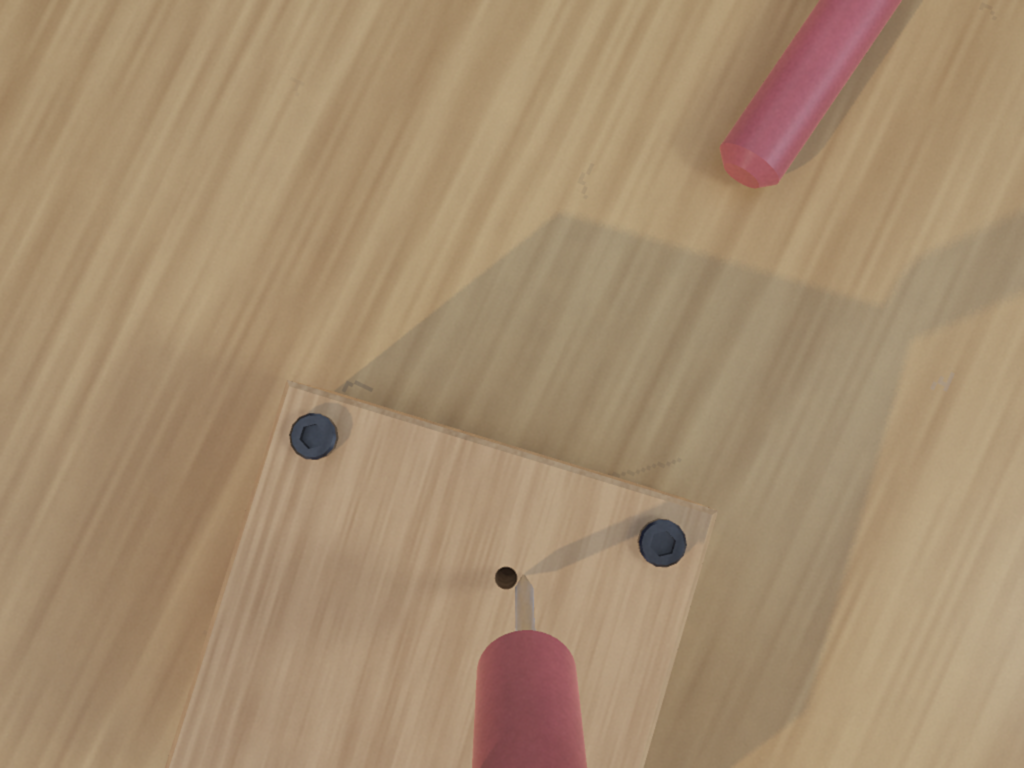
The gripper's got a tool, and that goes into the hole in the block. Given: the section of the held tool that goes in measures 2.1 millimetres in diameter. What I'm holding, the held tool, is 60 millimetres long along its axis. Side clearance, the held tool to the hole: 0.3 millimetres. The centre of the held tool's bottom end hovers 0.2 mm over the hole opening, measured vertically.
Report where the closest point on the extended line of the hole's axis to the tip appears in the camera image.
[506, 578]
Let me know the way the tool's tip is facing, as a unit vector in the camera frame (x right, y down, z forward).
[0.00, -0.32, 0.95]
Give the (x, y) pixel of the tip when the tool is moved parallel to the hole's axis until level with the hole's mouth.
[523, 575]
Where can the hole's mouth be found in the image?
[506, 578]
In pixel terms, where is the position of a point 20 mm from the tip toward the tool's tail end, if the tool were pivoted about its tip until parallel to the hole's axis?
[521, 603]
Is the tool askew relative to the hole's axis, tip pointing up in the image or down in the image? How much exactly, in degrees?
up, 21.8 deg
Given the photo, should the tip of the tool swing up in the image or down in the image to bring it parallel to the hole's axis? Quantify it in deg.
down, 21.8 deg
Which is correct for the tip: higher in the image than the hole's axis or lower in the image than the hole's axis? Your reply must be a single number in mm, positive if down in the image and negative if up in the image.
0
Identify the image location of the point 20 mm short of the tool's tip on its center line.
[526, 676]
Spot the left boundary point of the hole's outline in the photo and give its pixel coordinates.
[494, 577]
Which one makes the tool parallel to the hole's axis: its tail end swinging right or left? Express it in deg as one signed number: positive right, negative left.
-1.5
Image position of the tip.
[523, 575]
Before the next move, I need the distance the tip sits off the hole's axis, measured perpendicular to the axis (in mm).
2 mm
